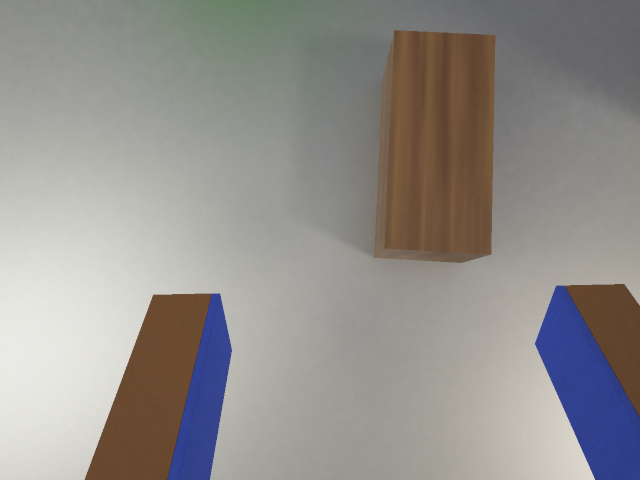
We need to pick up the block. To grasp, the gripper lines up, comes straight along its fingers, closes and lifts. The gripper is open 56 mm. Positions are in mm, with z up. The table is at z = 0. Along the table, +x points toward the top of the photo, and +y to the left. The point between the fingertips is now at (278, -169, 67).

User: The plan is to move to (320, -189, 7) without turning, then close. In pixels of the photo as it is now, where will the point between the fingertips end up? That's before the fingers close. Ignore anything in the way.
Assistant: (426, 172)

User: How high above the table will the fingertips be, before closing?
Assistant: 7 mm

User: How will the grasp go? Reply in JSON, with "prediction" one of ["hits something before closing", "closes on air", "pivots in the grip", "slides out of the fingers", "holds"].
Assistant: {"prediction": "holds"}
